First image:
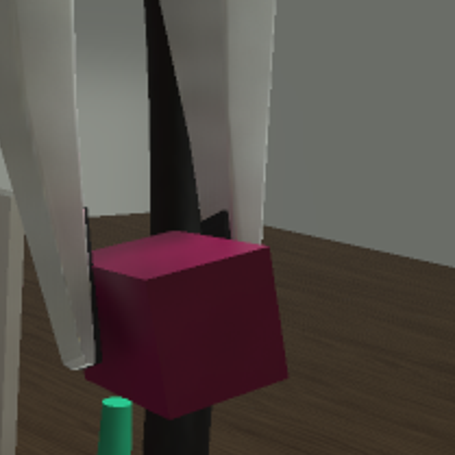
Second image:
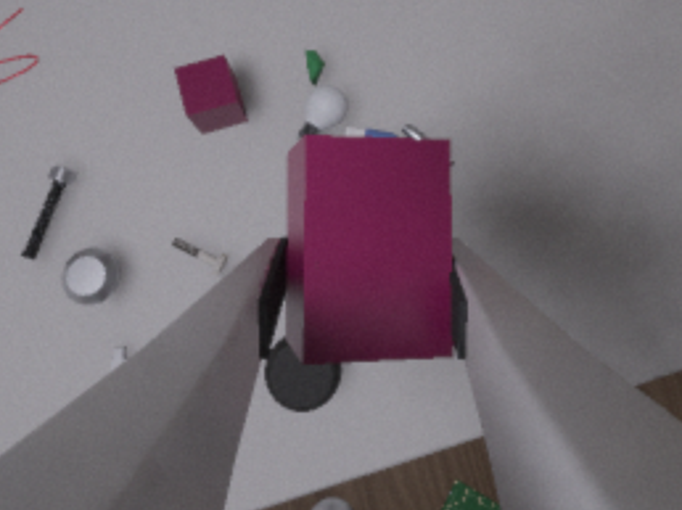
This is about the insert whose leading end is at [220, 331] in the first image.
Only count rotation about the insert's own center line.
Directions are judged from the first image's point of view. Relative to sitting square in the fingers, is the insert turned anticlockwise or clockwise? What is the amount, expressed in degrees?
13° anticlockwise
